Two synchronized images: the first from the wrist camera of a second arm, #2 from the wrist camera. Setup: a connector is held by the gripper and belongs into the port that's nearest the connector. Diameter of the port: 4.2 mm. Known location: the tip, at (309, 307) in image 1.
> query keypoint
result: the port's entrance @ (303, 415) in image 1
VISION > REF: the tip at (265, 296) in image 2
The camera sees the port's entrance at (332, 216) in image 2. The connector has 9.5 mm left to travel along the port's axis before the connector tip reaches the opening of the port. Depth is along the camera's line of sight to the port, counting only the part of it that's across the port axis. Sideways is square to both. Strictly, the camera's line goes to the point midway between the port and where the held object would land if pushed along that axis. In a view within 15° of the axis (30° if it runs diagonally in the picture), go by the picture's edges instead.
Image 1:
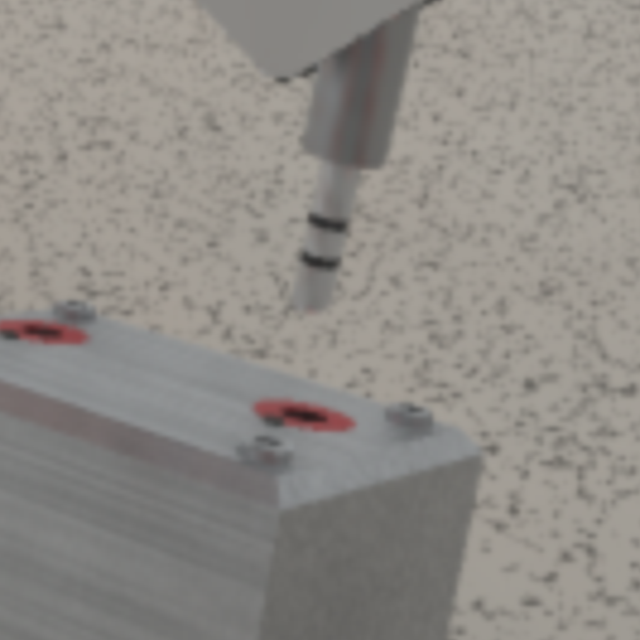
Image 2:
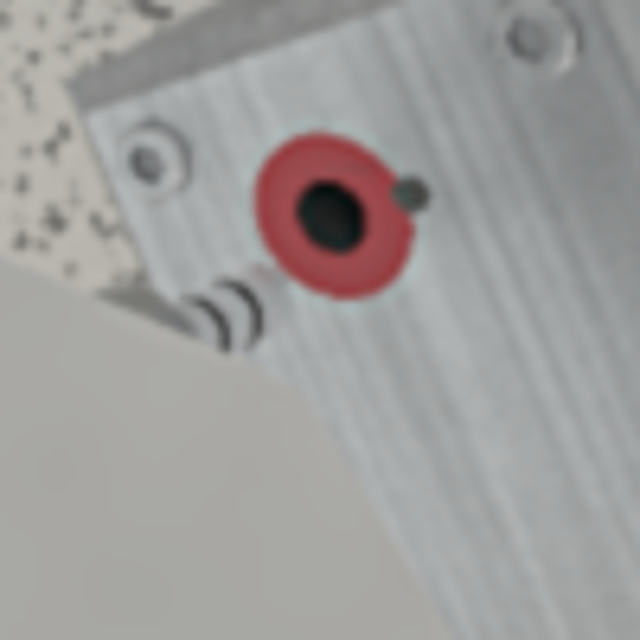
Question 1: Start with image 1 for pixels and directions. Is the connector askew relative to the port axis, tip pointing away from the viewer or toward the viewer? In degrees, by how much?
Away, 8°

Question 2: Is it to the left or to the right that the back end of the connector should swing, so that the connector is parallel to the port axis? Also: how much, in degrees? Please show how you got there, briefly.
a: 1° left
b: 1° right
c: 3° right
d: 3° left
Tip at (309, 307)
20 mm back along its center line: (358, 86)
If it were straight, that would be at (346, 79)
The difference has a component of 13.2 px to the right
At about 11.92 px/mm, that's 13.2 / 11.92 = 1.1 mm
Its back end leans asin(1.1 / 20) = 3° that way, so its tip points to the left
Answer: d

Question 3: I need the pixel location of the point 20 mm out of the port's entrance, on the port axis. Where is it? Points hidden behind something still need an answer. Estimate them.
(340, 191)

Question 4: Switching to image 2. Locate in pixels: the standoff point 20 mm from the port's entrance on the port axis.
(144, 363)

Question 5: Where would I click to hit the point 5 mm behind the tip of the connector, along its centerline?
(221, 320)

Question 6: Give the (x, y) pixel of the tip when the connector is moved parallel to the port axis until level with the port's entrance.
(346, 231)

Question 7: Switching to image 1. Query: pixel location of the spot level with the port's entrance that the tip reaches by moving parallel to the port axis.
(291, 413)
